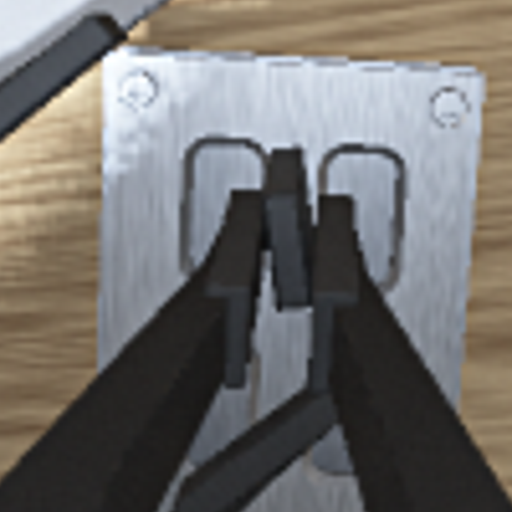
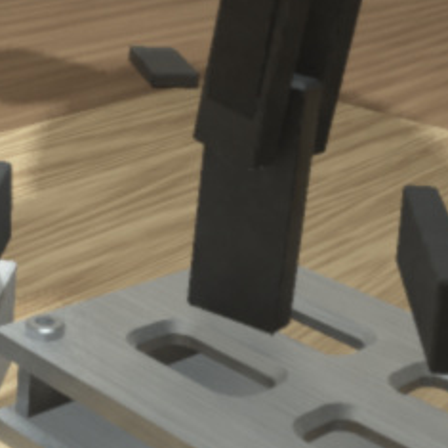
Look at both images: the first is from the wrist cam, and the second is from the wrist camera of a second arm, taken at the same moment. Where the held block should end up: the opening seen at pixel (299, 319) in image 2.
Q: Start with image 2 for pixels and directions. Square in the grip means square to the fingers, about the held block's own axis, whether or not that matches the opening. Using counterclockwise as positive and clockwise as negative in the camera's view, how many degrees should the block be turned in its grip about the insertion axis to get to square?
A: -11°
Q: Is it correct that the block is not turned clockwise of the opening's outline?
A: Yes
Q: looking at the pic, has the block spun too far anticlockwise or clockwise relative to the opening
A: anticlockwise
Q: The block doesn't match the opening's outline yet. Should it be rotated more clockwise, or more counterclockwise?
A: It should be rotated more clockwise.
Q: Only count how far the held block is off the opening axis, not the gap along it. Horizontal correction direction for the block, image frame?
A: right
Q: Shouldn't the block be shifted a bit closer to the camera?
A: No
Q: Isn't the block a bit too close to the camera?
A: Yes
